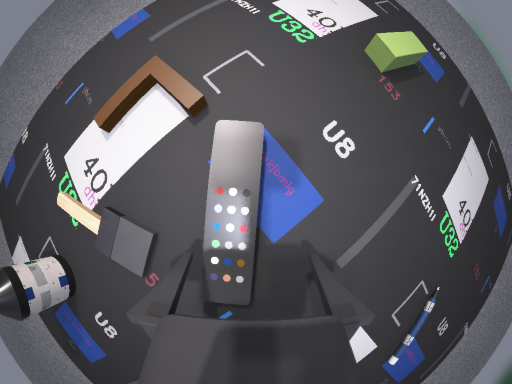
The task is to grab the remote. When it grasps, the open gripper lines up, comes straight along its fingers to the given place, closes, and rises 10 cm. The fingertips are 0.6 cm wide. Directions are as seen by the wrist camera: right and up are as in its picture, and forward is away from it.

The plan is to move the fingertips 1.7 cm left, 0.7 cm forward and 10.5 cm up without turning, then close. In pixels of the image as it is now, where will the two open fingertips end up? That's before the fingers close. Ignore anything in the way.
(176, 127) and (286, 127)

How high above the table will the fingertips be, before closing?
4.1 cm

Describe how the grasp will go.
The fingers miss it, and close on air.
